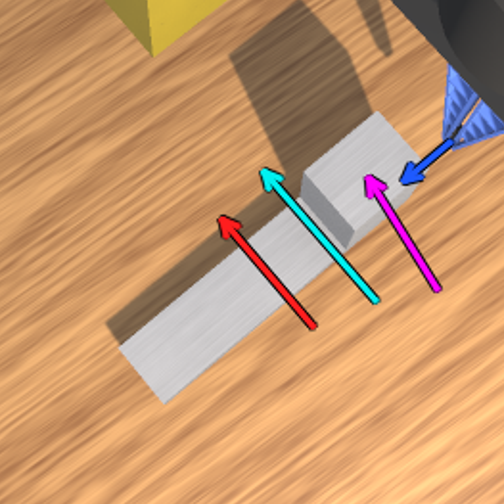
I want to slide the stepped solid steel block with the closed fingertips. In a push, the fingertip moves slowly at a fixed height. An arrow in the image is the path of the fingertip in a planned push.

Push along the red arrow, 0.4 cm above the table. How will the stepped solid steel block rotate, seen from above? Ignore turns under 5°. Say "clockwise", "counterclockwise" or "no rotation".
clockwise
